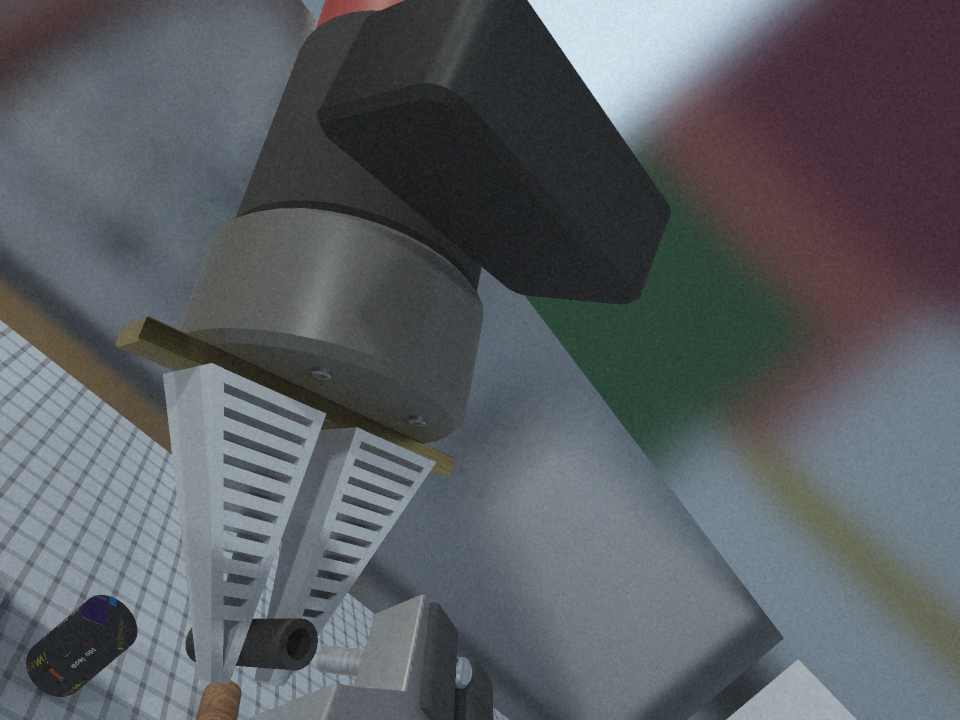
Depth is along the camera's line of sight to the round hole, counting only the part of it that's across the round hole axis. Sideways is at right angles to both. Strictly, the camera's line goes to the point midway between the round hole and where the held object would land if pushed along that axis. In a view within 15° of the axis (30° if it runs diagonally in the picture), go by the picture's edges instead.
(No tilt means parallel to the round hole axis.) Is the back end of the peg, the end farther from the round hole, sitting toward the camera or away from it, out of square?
Away from it

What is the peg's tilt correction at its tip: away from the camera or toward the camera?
The tip needs 2° away from the camera.

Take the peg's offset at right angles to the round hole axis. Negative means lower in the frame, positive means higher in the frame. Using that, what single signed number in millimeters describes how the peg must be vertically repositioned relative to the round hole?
+2.7 mm

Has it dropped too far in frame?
Yes

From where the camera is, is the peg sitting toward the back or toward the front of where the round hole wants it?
front

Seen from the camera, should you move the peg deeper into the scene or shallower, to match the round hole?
Deeper

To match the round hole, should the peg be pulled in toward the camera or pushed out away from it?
Pushed out
